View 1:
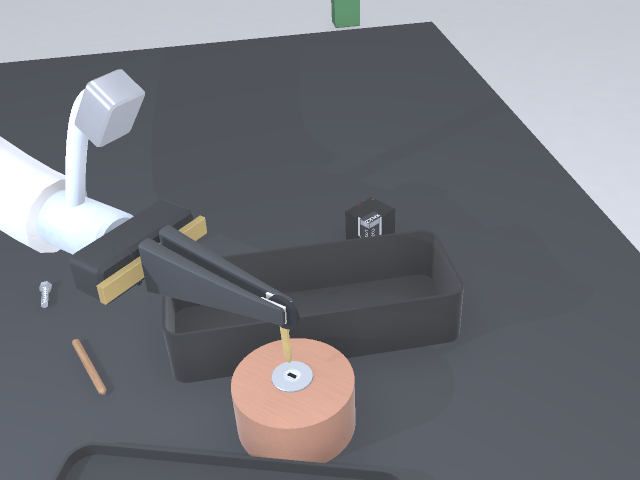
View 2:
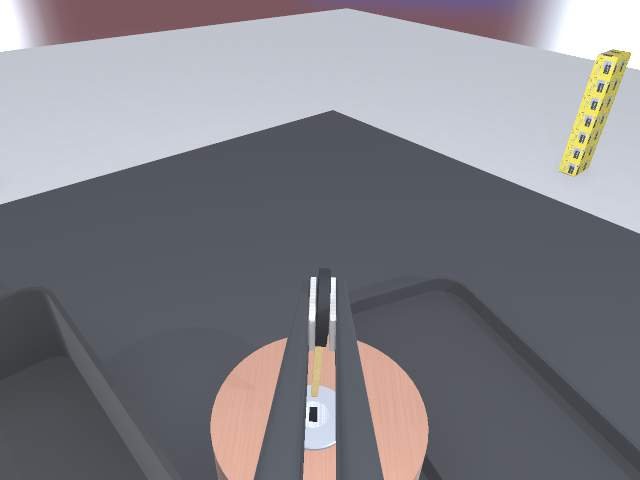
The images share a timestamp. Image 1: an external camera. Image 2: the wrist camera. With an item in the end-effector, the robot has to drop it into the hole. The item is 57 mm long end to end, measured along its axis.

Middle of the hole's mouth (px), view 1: (292, 375)
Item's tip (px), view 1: (289, 361)
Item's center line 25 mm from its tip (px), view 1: (285, 334)
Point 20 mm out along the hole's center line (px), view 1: (290, 354)
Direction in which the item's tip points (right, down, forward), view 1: [0.07, 0.80, 0.59]
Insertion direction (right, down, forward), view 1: [0.04, 0.82, 0.58]
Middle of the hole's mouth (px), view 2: (313, 414)
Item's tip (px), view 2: (314, 394)
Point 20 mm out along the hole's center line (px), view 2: (314, 380)
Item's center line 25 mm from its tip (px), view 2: (318, 349)
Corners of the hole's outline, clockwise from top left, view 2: (309, 406), (317, 407), (317, 421), (308, 421)
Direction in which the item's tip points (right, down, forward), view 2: [-0.07, 0.81, 0.58]
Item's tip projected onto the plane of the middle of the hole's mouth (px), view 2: (313, 416)
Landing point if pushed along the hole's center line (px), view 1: (290, 375)

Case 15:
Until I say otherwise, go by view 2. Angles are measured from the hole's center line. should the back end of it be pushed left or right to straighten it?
left

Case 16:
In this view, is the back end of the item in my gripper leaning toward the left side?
No

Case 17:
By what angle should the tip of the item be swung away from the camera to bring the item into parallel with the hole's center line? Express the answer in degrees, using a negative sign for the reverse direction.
-1

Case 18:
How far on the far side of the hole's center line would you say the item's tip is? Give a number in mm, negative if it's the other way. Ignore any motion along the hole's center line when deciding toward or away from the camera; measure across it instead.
-1
